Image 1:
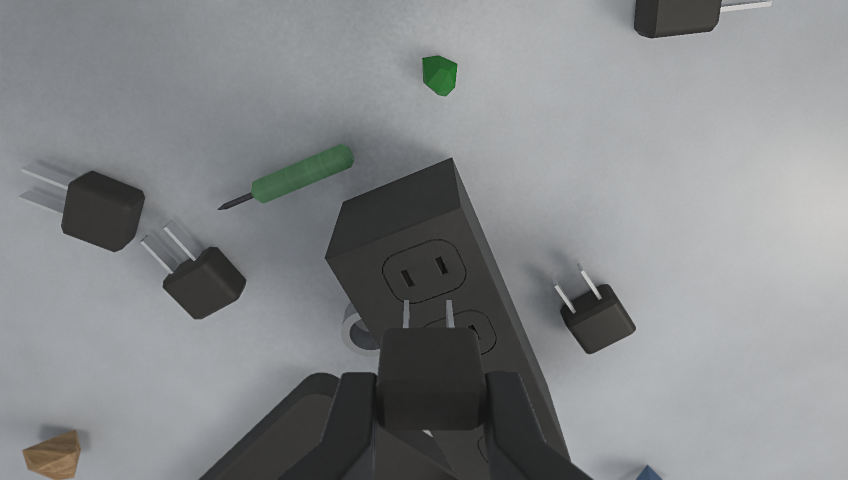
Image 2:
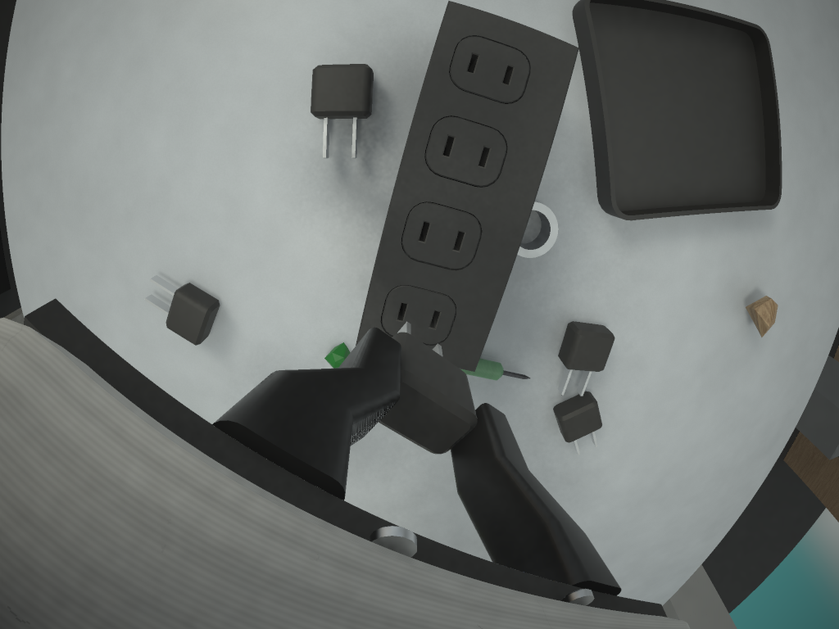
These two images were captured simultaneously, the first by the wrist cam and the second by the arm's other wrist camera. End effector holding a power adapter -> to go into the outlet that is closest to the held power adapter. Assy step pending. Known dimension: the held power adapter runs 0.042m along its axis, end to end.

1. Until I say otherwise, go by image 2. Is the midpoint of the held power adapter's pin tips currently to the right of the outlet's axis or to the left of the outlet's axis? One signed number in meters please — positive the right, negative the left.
-0.0008
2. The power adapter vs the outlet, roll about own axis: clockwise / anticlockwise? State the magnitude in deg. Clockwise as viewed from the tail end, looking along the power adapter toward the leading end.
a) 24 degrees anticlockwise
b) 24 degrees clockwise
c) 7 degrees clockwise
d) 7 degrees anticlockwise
b
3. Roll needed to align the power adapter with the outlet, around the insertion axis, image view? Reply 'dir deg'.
ccw 24
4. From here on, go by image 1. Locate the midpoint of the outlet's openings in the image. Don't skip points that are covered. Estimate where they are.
(424, 272)
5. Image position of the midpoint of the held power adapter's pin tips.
(427, 307)
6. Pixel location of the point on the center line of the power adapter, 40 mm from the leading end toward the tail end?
(431, 406)
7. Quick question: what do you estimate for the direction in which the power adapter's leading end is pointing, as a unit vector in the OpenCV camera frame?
[-0.01, -0.45, 0.89]
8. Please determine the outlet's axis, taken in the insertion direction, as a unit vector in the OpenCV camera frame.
[-0.01, -0.47, 0.88]
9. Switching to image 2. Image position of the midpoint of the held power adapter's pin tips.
(418, 340)
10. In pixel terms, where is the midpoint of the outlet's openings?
(418, 316)
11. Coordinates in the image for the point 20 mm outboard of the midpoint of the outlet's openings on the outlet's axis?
(420, 339)
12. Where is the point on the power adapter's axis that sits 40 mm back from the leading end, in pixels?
(421, 416)
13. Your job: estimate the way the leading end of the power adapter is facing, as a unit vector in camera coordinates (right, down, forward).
[-0.02, -0.39, 0.92]
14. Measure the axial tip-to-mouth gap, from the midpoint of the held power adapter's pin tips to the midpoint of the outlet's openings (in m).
0.0209 m
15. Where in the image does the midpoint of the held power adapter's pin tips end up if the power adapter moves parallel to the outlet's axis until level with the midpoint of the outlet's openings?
(416, 315)
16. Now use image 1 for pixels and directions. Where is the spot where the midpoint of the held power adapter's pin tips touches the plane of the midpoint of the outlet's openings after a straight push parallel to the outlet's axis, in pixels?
(426, 271)
